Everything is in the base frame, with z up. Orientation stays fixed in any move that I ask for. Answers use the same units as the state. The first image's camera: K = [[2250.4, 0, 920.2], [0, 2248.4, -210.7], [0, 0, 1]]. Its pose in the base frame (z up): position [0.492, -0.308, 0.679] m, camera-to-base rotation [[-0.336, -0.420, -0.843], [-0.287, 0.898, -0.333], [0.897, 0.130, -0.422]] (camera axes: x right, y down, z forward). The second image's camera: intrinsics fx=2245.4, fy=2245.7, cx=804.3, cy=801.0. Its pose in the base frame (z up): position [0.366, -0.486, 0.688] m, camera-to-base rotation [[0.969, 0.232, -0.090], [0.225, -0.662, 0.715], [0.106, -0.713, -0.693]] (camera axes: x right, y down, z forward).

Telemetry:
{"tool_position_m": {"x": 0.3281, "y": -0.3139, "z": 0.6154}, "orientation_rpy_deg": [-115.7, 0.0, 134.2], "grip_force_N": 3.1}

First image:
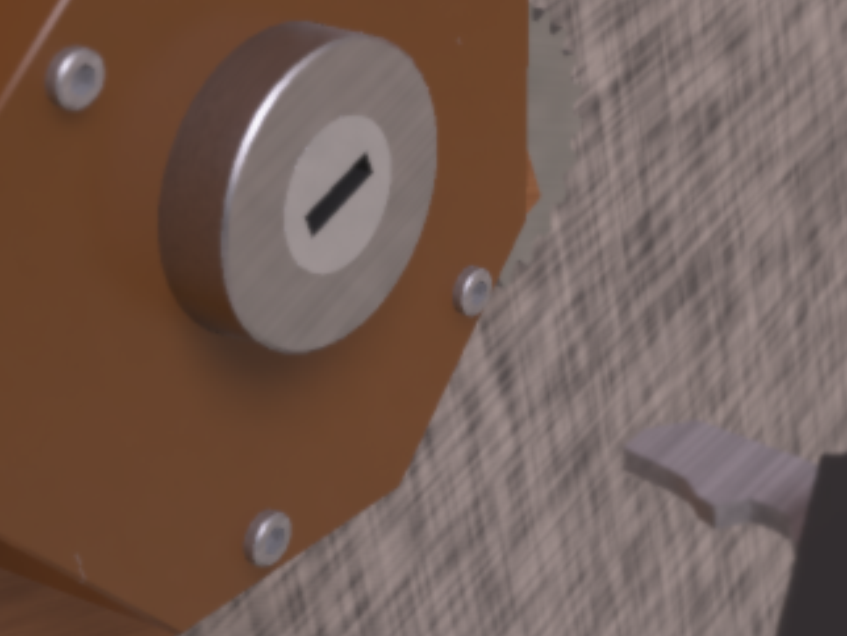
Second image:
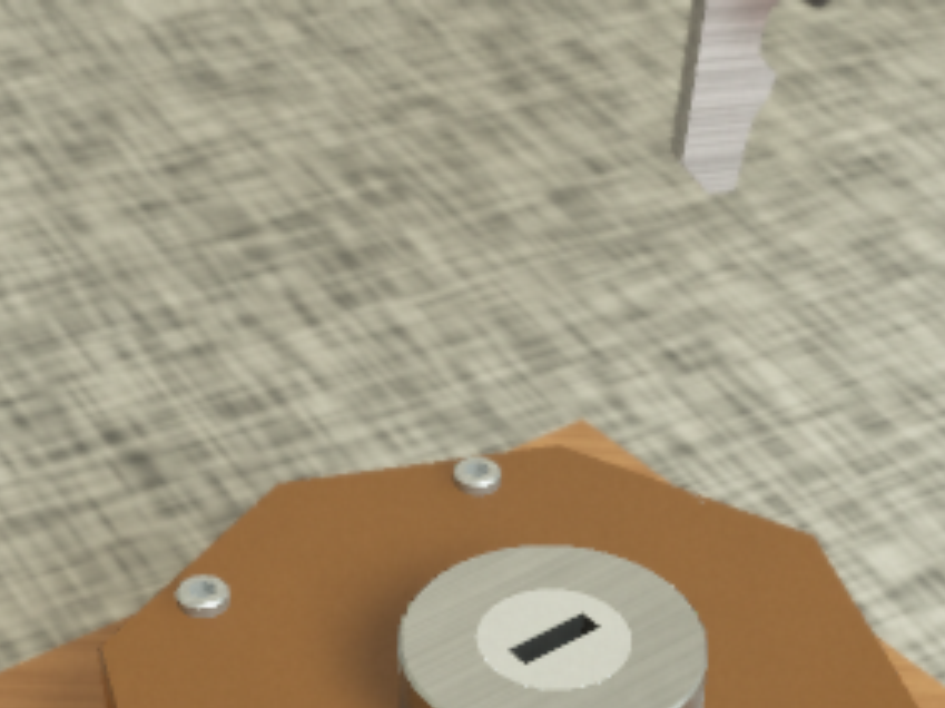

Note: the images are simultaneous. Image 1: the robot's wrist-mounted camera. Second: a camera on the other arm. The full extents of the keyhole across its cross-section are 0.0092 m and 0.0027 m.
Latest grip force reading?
3.1 N

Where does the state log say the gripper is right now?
{"x": 0.3281, "y": -0.3139, "z": 0.6154}

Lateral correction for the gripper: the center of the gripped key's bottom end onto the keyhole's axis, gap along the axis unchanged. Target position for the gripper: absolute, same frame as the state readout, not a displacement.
{"x": 0.3195, "y": -0.3282, "z": 0.6154}
